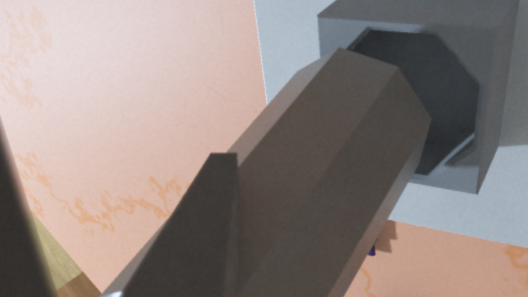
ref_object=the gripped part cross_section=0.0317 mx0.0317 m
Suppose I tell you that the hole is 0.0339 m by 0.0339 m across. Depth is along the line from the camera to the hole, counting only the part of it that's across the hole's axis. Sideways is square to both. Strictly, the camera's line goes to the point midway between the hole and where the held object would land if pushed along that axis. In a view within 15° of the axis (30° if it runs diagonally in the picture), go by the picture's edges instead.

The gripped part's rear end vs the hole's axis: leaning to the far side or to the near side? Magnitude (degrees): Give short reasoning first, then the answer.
Leading end at x=360, y=115
50 mm back along its center line: x=248, y=273
If it were straight, that would be at x=252, y=245
The difference has a component of 27.2 px to the far side
At about 3.63 px/mm, that's 27.2 / 3.63 = 7.5 mm
Its rear end leans asin(7.5 / 50) = 9° that way, so its leading end points to the near side
Answer: Far side, 9°
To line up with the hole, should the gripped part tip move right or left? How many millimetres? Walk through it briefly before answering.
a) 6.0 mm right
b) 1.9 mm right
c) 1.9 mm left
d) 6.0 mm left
Leading end at x=360, y=115, hole at x=399, y=108
Gap along the axis ≈ 4.9 mm
Pushed straight in, it lands at x=368, y=105
Its miss has a component of 26.3 px left
Scale that way ≈ 4.37 px/mm
Offset = 26.3 / 4.37 = 6.0 mm
Answer: a
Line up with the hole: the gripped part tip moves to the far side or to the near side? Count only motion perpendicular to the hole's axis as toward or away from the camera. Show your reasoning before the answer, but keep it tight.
Leading end at x=360, y=115, hole at x=399, y=108
Gap along the axis ≈ 4.9 mm
Pushed straight in, it lands at x=368, y=105
Its miss has a component of 17.1 px to the far side
Scale that way ≈ 3.85 px/mm
Offset = 17.1 / 3.85 = 4.4 mm
Answer: Near side
